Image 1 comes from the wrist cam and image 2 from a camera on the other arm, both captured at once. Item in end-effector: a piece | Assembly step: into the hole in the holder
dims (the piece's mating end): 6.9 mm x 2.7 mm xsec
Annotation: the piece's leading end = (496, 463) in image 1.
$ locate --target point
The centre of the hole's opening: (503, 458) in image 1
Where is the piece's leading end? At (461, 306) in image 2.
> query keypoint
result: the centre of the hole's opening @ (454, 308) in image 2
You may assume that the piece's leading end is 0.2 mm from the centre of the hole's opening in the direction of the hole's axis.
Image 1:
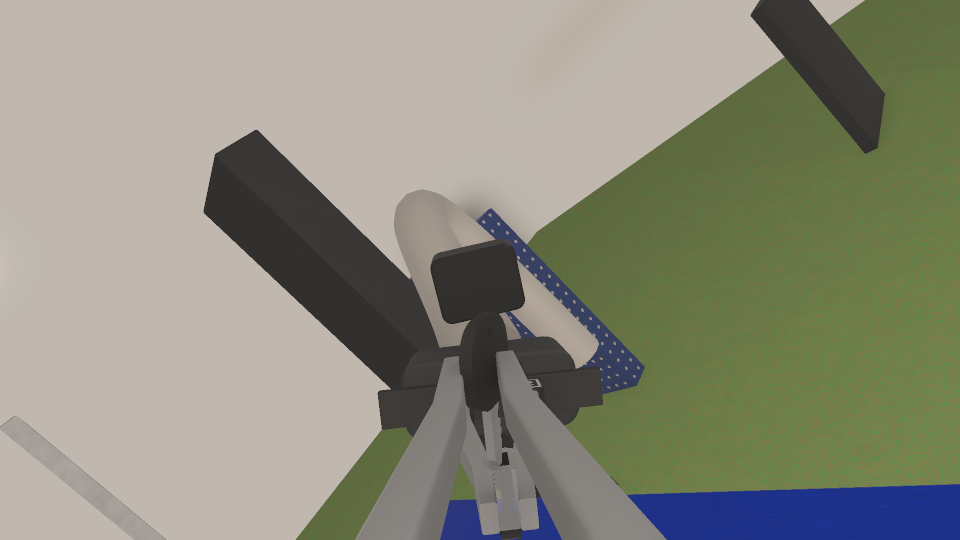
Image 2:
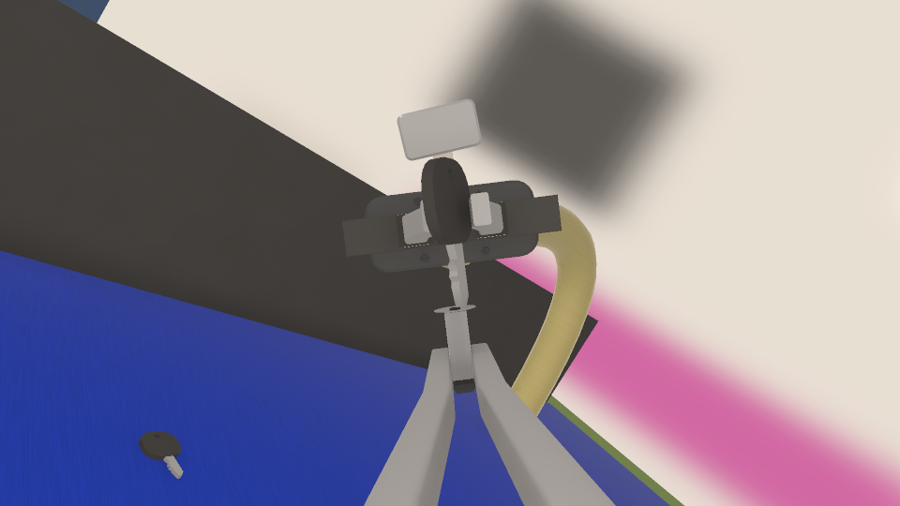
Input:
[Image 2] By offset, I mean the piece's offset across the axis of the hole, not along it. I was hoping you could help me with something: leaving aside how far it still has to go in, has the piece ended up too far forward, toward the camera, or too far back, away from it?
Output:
back

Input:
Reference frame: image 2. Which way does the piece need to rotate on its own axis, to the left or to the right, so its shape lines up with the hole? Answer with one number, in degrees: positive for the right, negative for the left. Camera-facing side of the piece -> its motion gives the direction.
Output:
+26

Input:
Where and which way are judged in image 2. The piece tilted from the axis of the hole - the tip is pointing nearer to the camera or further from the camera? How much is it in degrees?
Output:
0 deg

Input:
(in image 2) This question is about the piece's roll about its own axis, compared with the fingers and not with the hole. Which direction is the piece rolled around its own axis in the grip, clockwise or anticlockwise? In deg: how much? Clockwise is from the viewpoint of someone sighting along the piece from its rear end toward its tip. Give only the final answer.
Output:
Clockwise, 26 deg
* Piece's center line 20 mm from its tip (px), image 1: (490, 401)
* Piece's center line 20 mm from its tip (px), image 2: (453, 242)
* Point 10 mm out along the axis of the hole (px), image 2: (450, 276)
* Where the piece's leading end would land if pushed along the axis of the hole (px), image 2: (461, 306)
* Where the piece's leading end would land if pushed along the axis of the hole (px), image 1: (496, 463)
